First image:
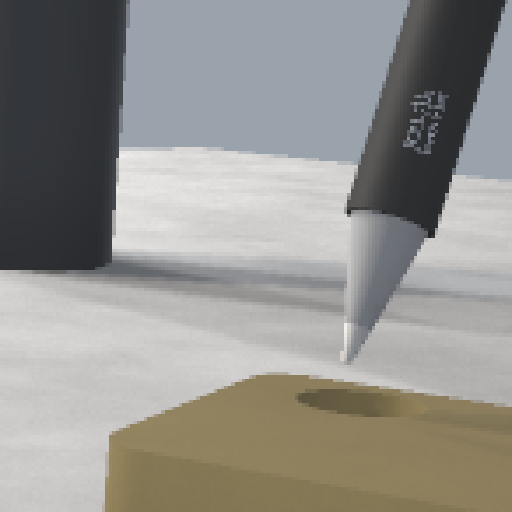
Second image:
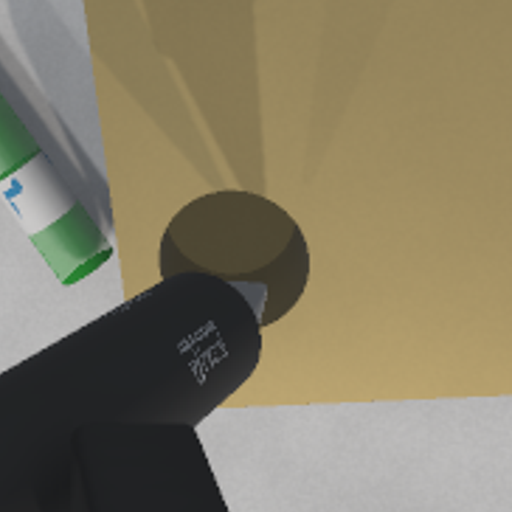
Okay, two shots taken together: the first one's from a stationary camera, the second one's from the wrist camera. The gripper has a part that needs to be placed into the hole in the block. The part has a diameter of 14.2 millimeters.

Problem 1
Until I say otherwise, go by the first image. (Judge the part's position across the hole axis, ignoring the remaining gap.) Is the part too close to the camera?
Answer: Yes.

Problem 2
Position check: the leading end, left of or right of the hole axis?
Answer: Left

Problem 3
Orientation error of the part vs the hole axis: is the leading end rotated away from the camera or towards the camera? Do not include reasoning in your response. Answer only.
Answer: Towards

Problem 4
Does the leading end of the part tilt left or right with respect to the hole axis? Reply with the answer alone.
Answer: Left

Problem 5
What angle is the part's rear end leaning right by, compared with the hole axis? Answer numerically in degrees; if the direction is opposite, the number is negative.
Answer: 12

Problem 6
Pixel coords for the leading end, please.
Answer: (346, 361)

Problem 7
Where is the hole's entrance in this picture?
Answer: (361, 403)

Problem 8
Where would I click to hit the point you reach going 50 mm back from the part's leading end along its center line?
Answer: (440, 56)

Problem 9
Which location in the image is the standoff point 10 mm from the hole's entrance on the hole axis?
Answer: (366, 339)

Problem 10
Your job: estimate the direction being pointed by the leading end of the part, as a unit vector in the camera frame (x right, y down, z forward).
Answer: [-0.31, 0.94, -0.12]

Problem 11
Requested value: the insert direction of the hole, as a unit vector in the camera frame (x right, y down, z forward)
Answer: [-0.06, 0.99, 0.14]

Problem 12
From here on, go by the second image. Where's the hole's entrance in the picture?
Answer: (233, 261)

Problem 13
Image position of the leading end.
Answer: (262, 288)

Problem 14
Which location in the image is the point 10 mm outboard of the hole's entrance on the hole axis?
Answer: (234, 285)

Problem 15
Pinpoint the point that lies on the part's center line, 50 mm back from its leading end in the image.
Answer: (94, 408)

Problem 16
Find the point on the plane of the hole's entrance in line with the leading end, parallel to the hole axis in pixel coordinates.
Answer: (260, 272)

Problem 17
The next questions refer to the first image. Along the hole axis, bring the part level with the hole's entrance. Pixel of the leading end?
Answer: (343, 404)

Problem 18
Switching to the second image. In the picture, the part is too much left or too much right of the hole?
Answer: Too much right

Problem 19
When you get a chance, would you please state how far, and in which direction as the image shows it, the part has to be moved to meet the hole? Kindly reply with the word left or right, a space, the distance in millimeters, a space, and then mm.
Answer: left 3.4 mm
